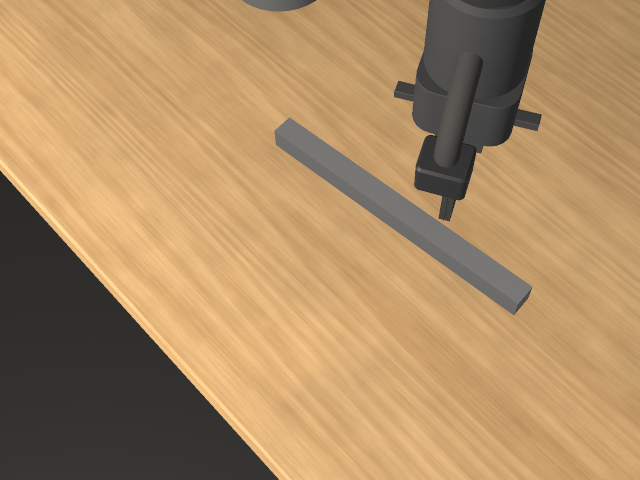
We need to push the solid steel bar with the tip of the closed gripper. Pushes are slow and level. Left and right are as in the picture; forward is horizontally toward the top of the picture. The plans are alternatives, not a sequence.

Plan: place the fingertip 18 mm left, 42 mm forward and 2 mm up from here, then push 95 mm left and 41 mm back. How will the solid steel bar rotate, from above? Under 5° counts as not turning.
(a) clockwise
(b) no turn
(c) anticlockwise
c

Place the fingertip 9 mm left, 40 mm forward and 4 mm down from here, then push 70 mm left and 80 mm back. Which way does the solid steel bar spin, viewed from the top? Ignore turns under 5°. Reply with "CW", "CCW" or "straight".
CCW

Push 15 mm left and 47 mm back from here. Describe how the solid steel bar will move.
It slides, and turns clockwise by about 20° (seen from above).

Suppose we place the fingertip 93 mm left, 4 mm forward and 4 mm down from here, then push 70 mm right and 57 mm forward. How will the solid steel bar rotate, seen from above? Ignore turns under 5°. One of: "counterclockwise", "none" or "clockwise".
clockwise

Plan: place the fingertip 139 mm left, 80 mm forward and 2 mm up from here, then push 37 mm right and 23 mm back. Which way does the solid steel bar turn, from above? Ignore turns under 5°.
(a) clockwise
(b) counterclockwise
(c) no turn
c

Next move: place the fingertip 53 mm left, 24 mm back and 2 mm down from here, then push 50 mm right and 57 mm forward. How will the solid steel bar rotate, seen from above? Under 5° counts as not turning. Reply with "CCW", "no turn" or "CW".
CCW

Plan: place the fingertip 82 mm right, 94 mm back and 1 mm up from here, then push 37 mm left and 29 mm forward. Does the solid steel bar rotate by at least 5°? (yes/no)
no

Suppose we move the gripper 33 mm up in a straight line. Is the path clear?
Yes

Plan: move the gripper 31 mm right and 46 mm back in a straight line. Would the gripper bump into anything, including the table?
Yes
